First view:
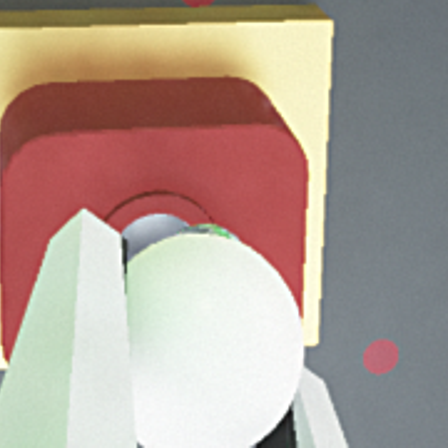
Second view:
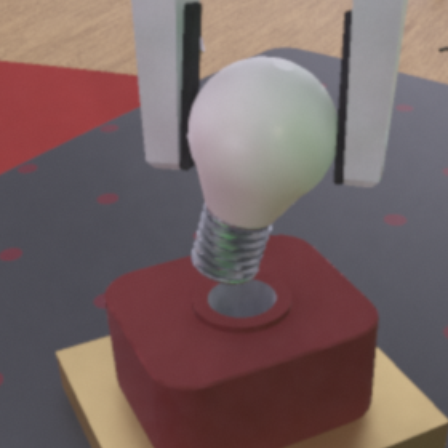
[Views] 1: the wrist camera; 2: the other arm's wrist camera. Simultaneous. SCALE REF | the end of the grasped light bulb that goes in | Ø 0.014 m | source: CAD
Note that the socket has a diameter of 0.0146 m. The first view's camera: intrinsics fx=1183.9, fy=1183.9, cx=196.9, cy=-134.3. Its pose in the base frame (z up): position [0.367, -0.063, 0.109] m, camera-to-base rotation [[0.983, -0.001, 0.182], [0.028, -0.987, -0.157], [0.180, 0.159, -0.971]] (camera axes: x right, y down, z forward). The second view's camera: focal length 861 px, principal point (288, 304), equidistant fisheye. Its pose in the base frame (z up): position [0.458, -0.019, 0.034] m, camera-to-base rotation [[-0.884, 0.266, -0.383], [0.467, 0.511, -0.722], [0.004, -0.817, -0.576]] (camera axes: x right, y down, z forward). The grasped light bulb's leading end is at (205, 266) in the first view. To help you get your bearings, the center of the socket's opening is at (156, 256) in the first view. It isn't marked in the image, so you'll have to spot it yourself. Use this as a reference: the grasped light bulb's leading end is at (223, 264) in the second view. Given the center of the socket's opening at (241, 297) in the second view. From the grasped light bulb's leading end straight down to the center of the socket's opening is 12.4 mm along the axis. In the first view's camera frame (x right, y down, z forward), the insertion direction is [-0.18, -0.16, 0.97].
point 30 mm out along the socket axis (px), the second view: (238, 170)
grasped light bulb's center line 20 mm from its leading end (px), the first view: (200, 314)
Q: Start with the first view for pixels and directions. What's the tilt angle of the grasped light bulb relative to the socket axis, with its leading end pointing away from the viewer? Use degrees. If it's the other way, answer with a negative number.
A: 13
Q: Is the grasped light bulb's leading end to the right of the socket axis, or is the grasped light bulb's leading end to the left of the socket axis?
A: right
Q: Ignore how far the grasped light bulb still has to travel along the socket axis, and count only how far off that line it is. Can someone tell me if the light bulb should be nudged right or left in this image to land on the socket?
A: It should be nudged left.
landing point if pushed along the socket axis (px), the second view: (226, 315)
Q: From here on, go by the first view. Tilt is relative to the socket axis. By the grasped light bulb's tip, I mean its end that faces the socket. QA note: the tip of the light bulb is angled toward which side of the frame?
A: Right
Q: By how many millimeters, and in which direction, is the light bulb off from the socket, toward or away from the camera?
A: 2 mm toward the camera
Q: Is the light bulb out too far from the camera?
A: No
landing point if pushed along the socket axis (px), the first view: (191, 229)
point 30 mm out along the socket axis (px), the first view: (188, 359)
